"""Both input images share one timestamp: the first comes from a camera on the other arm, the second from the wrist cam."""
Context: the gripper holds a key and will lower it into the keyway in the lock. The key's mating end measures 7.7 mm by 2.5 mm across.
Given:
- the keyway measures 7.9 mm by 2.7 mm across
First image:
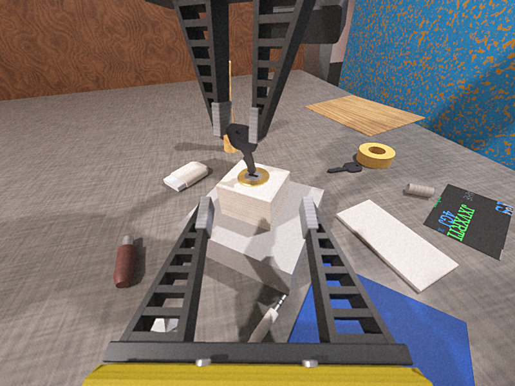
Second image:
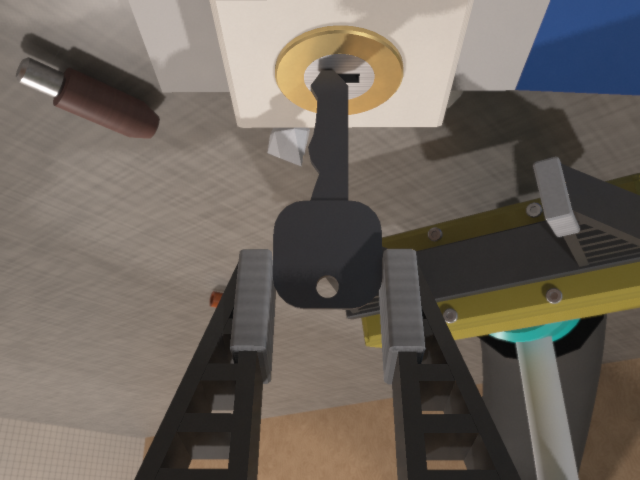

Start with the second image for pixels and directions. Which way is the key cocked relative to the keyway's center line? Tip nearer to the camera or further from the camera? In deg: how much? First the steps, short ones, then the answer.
If it were straight, the key would be seen about 50° from end-on
It's seen about 66° from end-on
Its back end leans 66 - 50 = 16° further from the camera, so its tip points nearer to the camera
Answer: 16 degrees nearer
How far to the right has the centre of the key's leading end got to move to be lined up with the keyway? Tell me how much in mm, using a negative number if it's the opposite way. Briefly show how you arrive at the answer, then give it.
Tip at (327,73), keyway at (339,78)
Gap along the axis ≈ 0.5 mm
Pushed straight in, it lands at (327,71)
Its miss has a component of 11.2 px to the left
Scale that way ≈ 5.2 px/mm
Offset = 11.2 / 5.2 = 2.2 mm
Answer: 2.2
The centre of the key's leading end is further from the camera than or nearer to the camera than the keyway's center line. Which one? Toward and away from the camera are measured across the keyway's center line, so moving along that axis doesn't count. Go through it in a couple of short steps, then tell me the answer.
The second image: tip at (327,73), keyway at (339,78)
The first image: tip at (252,172), keyway at (253,175)
Let g be the gap along the axis, d the offset away from the second image's camera, and s the offset to the right in the second image
s ≈ -2.2 mm
In the second image it looks -1.0 mm out along the axis: 0.77 g + 0.64 d + 0.01 s = -1.0
In the first image it looks 2.1 mm out along the axis: 0.81 g - 0.51 d - 0.29 s = 2.1
Solving: g = 0.5 mm, d = -2.1 mm
Answer: nearer
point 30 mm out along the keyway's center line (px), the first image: (251,139)
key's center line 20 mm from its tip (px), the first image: (246,154)
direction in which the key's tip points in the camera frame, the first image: [0.18, 0.55, 0.81]
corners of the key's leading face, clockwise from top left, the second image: (321,70), (333,70), (333,75), (321,75)
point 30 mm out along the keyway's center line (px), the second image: (340,215)
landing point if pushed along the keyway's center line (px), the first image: (252,173)
